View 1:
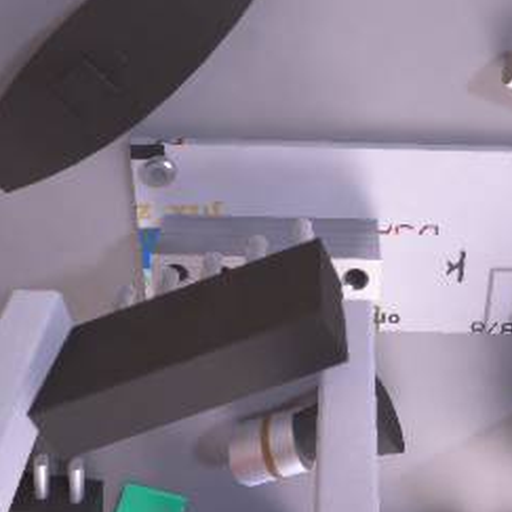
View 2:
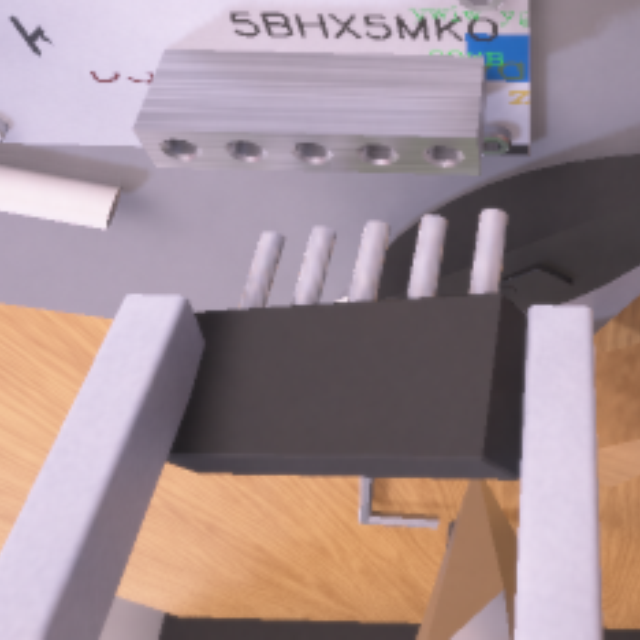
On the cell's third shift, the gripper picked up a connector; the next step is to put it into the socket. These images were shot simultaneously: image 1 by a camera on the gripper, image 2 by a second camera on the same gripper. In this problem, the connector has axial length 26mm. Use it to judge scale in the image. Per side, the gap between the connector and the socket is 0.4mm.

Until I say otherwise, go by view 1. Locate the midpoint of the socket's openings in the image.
(265, 277)
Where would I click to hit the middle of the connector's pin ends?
(213, 259)
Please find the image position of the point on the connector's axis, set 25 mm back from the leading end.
(188, 381)
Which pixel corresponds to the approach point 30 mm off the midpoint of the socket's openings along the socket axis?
(239, 429)
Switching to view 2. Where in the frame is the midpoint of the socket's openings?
(311, 153)
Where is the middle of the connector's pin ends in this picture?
(378, 226)
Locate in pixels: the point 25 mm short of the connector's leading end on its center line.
(327, 452)
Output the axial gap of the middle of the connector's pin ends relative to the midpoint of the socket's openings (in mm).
5.3 mm
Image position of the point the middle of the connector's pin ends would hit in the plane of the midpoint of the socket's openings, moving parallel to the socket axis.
(384, 187)
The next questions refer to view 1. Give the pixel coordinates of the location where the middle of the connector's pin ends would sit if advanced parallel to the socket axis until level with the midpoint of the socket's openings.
(219, 238)
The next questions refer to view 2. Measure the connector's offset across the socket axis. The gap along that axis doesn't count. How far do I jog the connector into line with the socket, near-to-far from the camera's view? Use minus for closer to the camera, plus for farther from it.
-5.7 mm
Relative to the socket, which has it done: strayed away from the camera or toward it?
away
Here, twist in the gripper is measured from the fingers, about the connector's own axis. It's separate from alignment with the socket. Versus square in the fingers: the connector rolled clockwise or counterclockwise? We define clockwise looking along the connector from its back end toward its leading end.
counterclockwise
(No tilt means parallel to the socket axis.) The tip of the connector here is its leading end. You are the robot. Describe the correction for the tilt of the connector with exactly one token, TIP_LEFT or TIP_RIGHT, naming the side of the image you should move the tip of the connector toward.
TIP_LEFT
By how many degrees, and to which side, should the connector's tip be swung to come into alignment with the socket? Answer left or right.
3 degrees, left
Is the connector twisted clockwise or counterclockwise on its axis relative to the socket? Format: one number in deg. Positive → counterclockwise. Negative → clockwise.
+23
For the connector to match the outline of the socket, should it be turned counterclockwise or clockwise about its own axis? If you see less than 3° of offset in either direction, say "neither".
clockwise
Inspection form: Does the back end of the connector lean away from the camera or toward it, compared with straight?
The back end leans 3° away from the camera.
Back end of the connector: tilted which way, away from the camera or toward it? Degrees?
Away from the camera, 3°
